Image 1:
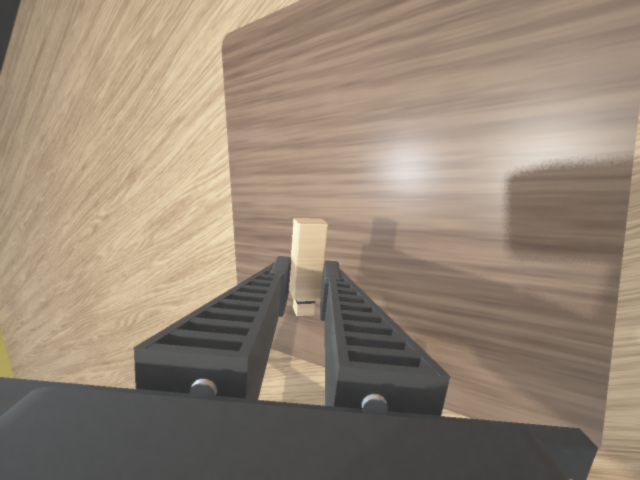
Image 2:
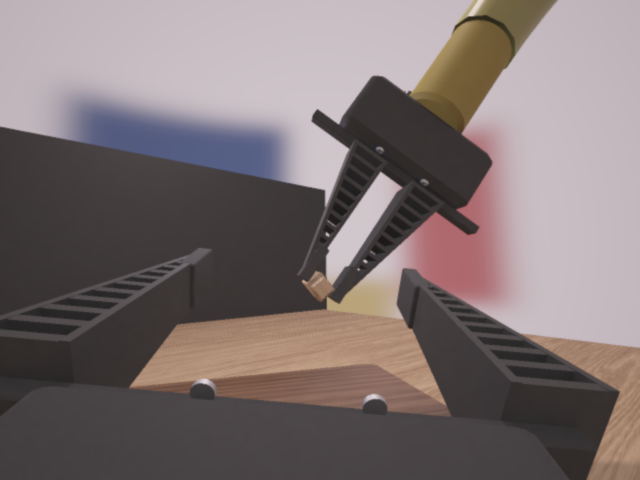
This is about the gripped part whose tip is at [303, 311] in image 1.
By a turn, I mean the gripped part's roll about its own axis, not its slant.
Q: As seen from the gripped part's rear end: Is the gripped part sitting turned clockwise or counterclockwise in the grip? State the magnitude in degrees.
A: counterclockwise, 15°

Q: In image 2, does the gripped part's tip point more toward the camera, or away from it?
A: toward

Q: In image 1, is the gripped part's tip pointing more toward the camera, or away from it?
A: away
